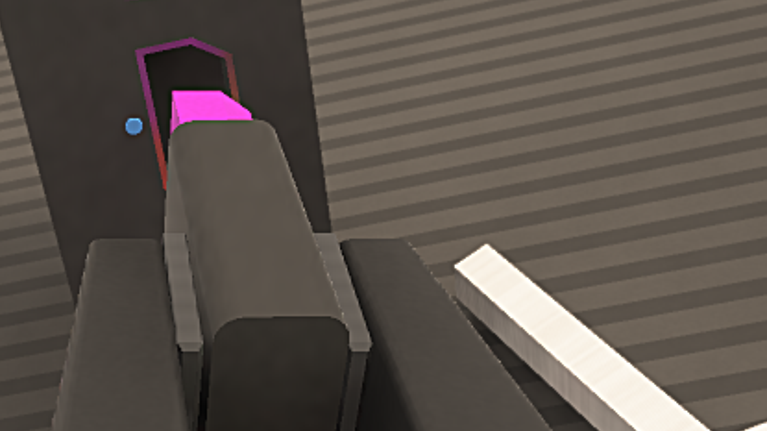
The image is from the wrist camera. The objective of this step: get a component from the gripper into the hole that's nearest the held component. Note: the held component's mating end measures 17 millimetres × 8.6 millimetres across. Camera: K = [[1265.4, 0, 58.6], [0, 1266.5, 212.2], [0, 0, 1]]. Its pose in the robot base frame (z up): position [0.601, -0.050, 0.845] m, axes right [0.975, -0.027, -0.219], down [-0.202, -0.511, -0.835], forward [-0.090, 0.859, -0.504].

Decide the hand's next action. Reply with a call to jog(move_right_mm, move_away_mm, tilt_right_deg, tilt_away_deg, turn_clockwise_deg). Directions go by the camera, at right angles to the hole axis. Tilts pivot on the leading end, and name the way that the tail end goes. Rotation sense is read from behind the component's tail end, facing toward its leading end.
jog(0.0, -0.1, 0, -1, -13)
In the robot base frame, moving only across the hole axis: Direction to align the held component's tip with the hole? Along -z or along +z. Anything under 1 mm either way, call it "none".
none
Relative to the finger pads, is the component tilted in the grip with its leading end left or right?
Left
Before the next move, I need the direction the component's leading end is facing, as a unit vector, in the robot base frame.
[0.00, 1.00, 0.02]
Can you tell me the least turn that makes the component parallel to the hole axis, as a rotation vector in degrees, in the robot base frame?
[-1, 0, 0]
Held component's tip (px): [207, 158]
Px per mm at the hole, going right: 8.4
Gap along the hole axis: 11 mm
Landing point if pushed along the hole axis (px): [194, 113]
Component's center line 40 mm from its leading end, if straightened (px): [266, 379]
